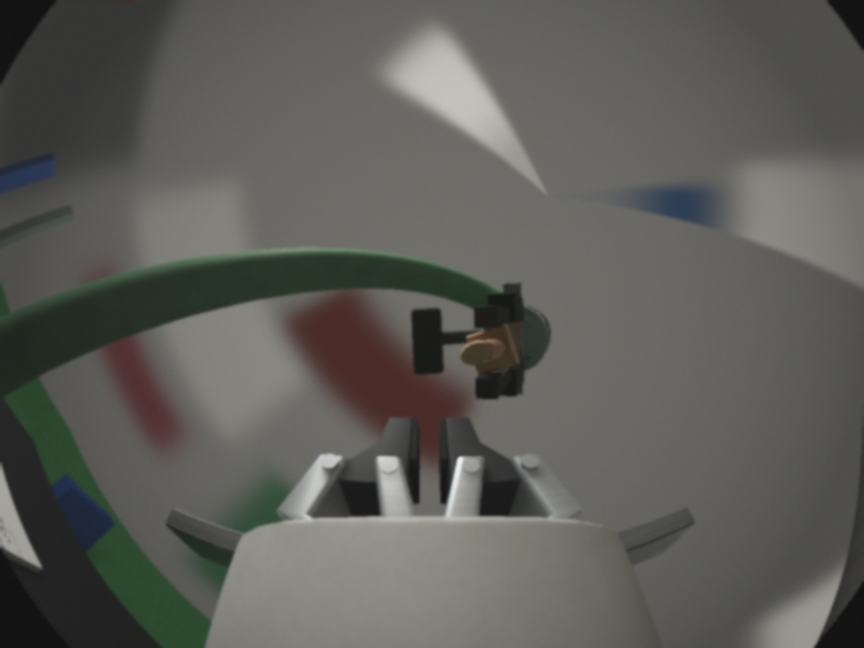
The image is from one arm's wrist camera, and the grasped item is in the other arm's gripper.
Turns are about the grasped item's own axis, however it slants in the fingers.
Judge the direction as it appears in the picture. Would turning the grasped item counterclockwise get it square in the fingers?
no
